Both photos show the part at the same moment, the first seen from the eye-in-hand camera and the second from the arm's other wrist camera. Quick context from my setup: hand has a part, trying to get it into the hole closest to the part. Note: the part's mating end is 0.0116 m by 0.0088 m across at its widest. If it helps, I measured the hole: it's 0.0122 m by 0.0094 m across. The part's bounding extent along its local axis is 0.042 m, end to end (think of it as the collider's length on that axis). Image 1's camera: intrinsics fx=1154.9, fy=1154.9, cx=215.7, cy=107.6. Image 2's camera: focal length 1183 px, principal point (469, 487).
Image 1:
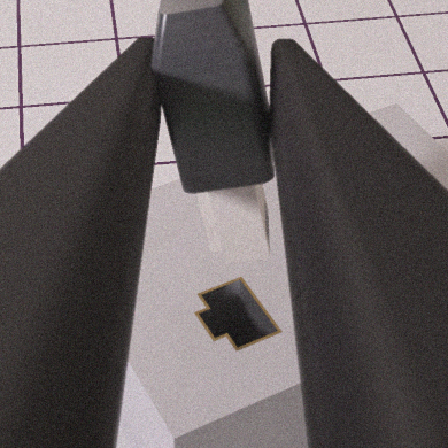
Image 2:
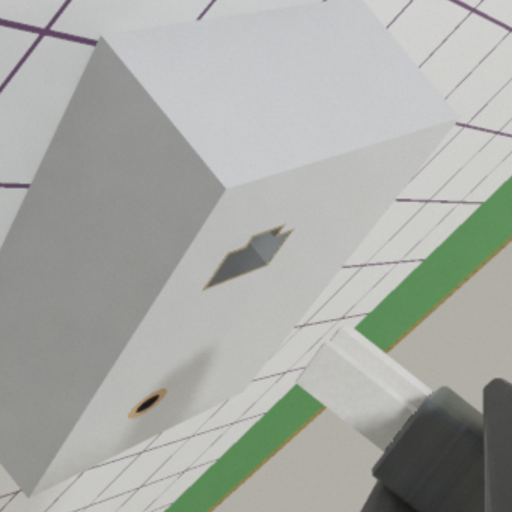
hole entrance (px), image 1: (238, 312)
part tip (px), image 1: (247, 238)
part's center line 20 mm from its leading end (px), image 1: (223, 128)
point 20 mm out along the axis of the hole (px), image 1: (241, 222)
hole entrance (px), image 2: (248, 259)
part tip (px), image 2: (320, 357)
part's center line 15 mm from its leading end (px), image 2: (407, 426)
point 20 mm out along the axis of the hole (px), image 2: (341, 373)
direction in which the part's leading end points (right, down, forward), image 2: [-0.78, -0.62, -0.03]
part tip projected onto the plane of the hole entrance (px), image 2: (244, 264)
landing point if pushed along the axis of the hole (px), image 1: (245, 310)

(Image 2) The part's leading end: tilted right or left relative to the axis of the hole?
left

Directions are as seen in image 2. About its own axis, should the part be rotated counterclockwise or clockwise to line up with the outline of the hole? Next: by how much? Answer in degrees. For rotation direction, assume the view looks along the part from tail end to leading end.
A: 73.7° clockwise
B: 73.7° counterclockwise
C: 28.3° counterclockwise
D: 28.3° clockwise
C

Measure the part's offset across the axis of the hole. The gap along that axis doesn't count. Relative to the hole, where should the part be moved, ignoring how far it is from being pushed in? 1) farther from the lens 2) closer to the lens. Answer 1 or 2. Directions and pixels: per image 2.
2

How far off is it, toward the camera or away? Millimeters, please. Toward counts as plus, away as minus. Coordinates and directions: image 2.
-0.6 mm

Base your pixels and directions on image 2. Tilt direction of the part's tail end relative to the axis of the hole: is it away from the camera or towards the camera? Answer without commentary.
away
